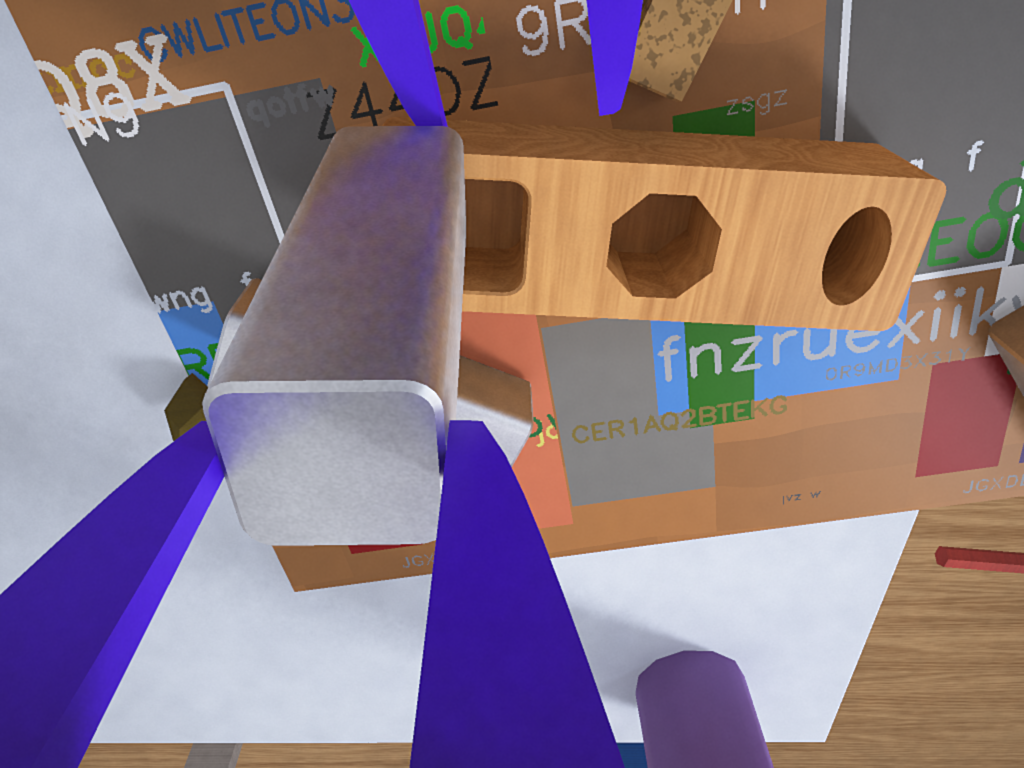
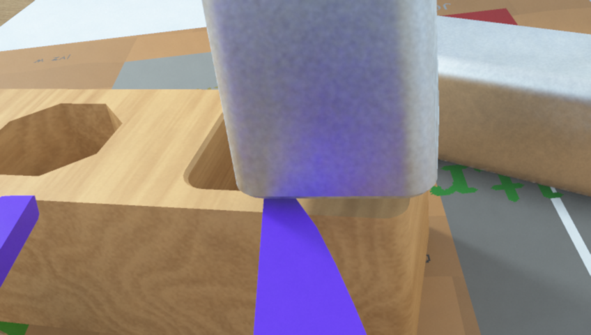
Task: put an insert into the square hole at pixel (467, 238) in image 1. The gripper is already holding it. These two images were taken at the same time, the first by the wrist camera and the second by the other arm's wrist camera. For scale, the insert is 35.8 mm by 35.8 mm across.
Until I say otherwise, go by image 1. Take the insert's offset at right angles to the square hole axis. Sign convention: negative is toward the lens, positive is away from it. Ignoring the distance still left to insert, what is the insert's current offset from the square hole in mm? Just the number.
-13
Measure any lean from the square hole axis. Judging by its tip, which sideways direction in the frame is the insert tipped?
Left
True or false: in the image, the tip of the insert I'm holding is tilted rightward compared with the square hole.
False
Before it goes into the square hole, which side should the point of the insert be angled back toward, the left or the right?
It should be angled back toward the right.
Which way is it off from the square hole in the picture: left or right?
Left
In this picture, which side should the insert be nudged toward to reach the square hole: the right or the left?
It should be nudged toward the right.
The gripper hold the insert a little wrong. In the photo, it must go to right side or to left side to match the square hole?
Right side
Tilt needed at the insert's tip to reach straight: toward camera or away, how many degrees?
Away, 5°
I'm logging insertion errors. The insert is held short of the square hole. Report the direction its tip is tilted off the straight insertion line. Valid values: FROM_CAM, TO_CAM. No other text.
TO_CAM
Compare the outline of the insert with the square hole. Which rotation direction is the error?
Counterclockwise
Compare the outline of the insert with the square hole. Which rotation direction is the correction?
Clockwise
